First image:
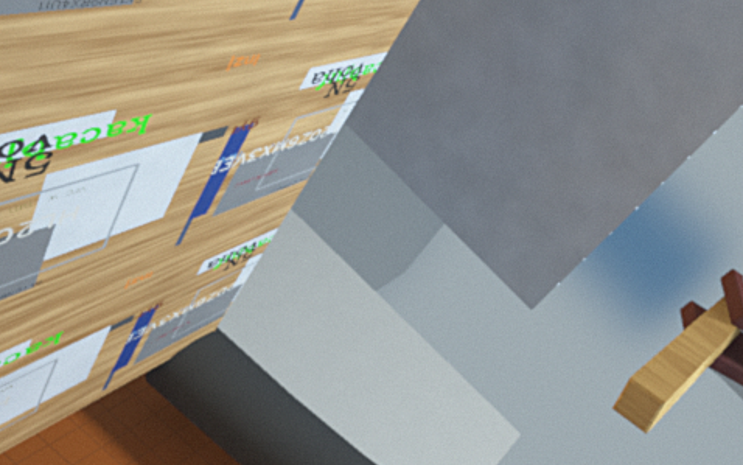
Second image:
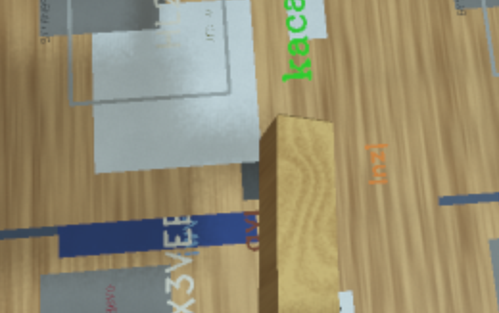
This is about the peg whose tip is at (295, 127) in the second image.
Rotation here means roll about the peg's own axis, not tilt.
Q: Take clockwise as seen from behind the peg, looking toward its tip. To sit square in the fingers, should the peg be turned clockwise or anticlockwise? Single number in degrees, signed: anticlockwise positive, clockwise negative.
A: 20
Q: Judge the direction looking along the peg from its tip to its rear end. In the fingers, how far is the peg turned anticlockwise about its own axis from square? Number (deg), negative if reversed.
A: 20
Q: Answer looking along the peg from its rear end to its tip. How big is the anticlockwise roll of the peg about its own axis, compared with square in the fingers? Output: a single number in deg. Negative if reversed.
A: -20
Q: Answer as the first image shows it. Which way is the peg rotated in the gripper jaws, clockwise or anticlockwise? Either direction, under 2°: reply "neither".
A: Anticlockwise
